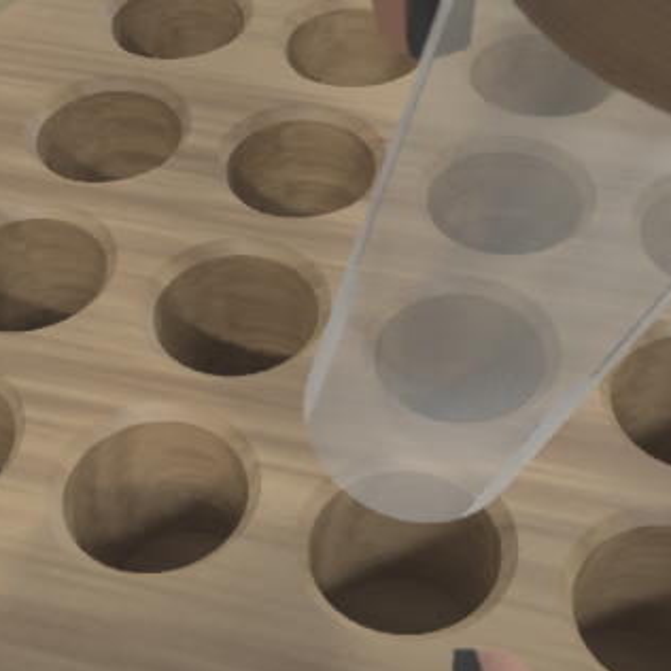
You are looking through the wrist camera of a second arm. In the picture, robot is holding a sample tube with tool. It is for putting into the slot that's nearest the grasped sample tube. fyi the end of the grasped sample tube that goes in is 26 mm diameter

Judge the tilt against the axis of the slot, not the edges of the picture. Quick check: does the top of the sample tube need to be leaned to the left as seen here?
Yes.

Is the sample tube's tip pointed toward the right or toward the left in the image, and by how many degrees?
Toward the left, 14°

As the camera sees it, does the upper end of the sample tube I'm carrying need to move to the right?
No

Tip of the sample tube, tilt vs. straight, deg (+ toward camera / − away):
-11°

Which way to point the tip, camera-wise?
Toward the camera.
